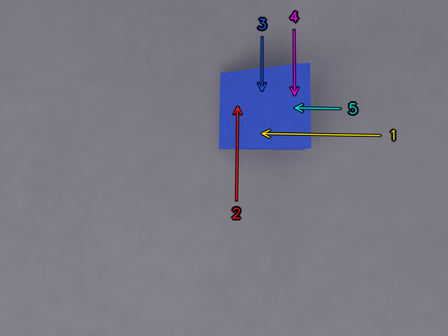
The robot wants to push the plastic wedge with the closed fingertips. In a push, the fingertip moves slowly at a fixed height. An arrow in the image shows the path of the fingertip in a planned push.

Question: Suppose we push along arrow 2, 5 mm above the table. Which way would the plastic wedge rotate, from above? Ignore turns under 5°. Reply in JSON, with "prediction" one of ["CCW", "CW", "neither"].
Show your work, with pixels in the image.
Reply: The push goes from [236, 200] to [237, 106].
In the image, it goes mostly up.
The center of mass is at [272, 109].
The push's line passes left of the center of mass.
Pushing up, left of the center of mass, turns it clockwise.
Answer: {"prediction": "CW"}
